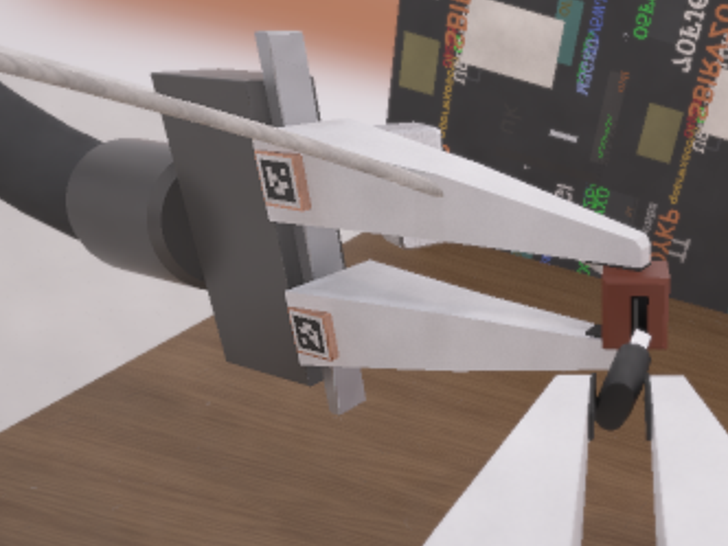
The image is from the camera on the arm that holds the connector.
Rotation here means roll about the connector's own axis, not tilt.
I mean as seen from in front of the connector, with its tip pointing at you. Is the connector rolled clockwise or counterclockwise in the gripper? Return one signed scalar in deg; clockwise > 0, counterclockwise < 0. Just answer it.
-21
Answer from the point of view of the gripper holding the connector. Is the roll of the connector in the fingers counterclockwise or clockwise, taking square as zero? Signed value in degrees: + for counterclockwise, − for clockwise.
-21
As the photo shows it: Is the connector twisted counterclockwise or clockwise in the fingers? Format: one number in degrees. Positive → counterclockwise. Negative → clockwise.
-21
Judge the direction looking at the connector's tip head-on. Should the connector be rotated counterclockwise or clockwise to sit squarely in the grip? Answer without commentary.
clockwise
